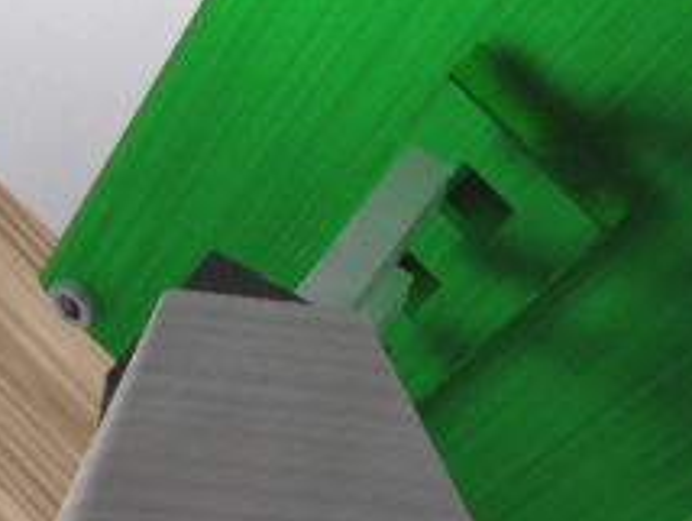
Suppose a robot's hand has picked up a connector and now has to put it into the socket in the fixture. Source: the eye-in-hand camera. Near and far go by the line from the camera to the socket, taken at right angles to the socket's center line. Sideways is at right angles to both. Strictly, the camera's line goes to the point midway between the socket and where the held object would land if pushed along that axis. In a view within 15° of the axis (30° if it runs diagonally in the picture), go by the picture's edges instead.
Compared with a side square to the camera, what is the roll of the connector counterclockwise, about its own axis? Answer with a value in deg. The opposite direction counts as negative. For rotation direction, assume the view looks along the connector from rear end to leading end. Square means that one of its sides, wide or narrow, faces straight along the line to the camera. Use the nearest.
11
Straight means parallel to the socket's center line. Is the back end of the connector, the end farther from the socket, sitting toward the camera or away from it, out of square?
Toward the camera
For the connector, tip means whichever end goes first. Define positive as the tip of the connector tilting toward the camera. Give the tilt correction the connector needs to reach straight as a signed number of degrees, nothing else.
2
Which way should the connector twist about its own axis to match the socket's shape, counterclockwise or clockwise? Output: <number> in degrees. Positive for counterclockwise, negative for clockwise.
-16
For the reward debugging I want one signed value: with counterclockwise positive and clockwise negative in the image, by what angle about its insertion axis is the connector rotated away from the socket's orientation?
16°
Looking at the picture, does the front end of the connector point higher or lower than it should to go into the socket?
higher
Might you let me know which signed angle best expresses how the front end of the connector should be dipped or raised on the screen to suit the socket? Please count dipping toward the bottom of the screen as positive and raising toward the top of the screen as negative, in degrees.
+7°
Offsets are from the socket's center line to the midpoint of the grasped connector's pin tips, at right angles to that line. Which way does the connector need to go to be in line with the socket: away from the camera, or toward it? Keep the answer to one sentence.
It needs to go away from the camera.
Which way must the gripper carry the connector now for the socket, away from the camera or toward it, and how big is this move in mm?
Away from the camera, 5.6 mm.
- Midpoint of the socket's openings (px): (404, 281)
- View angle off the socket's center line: 50°
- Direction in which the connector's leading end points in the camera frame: [0.45, -0.65, 0.61]
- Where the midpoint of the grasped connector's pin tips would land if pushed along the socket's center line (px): (428, 240)
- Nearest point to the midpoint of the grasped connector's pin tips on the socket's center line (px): (366, 320)
